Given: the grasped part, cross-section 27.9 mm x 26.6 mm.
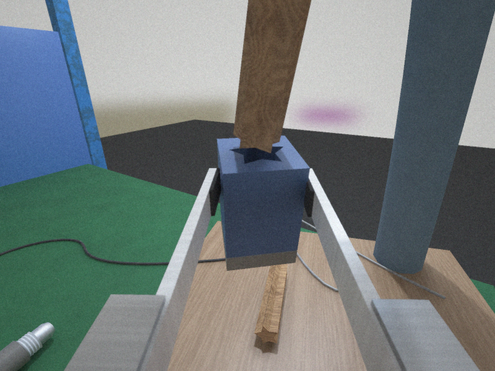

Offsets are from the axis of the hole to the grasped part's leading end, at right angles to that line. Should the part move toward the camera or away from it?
toward
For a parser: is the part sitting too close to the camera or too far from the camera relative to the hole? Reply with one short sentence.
It is too far from the camera.
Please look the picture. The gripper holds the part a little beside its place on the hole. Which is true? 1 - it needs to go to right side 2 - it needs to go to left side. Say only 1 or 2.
1
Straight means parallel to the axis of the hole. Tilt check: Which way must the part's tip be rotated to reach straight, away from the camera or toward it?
The tip must be rotated 3.3° toward the camera.
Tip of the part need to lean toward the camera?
Yes
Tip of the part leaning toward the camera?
No
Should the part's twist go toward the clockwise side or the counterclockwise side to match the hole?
counterclockwise
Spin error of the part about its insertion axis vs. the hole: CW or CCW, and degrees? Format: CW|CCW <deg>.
CW 13.2
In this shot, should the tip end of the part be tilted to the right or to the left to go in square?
It should be tilted to the right.
